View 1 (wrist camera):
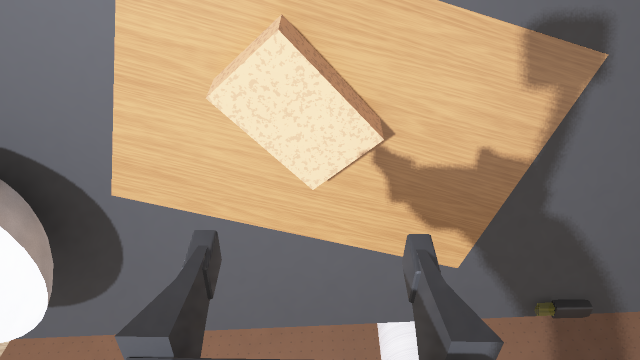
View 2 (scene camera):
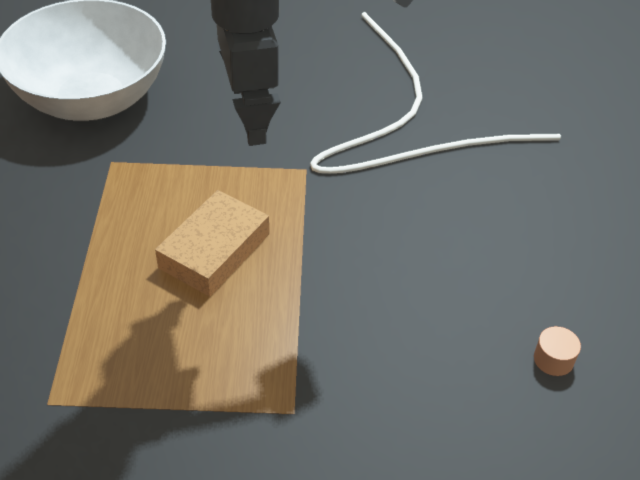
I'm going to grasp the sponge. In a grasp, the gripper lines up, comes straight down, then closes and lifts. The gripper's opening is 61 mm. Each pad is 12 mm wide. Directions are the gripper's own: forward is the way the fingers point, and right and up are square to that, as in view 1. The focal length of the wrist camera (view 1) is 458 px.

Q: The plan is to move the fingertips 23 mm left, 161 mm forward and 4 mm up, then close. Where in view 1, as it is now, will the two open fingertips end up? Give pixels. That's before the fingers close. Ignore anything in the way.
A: (227, 46) and (328, 49)

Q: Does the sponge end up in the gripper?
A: No.
